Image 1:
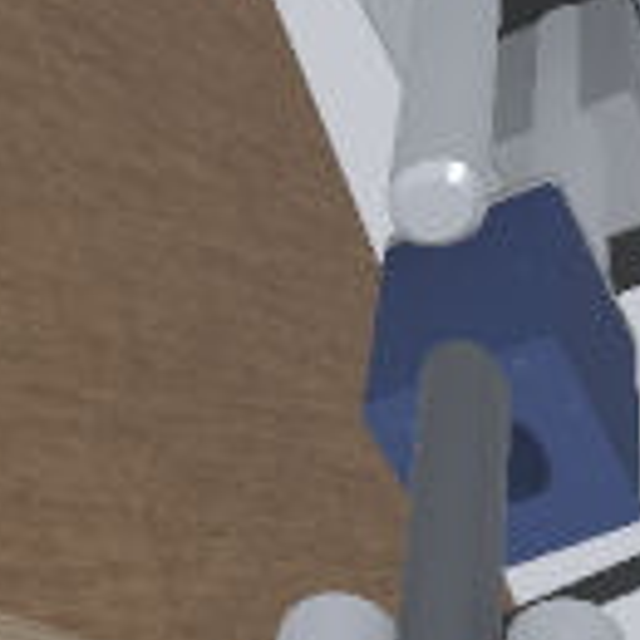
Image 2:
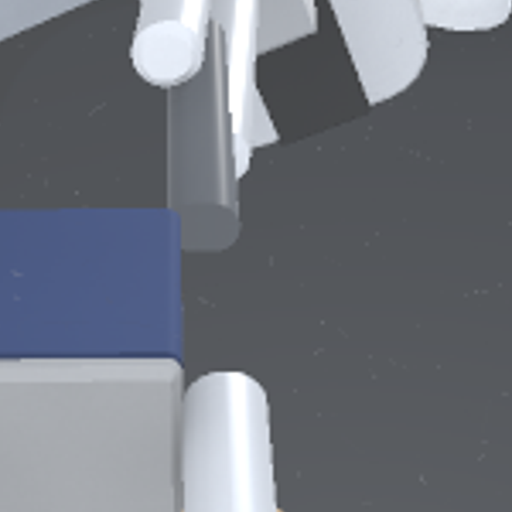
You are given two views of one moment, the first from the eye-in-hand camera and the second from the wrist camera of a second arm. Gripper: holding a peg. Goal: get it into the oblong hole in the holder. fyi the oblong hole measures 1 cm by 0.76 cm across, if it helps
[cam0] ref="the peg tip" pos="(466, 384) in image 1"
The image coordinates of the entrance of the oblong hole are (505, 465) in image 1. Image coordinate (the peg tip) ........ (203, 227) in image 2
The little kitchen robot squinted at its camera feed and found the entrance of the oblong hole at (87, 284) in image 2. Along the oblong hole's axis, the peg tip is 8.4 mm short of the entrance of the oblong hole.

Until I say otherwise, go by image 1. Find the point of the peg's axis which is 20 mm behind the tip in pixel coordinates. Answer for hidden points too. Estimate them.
(457, 517)

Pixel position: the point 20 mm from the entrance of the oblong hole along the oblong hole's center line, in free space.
(500, 592)

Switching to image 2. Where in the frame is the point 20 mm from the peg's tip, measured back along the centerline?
(201, 156)

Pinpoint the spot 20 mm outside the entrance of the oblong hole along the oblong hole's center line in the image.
(94, 206)

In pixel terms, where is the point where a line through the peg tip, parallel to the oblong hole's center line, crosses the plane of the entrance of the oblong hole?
(204, 261)

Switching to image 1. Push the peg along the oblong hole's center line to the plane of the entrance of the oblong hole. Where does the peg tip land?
(470, 334)

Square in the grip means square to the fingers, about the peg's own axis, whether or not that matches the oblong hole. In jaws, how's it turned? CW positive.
-24°

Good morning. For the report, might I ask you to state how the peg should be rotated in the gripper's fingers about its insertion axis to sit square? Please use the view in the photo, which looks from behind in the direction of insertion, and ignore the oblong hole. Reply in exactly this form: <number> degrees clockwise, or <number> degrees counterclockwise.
24 degrees clockwise

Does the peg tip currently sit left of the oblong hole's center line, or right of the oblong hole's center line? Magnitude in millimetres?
left, 4.1 mm

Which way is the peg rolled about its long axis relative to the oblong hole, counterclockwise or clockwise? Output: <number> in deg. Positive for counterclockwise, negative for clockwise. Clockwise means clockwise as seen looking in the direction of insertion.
0

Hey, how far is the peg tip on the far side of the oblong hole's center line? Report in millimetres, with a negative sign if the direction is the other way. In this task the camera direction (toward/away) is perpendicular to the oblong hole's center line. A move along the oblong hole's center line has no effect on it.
-14.3
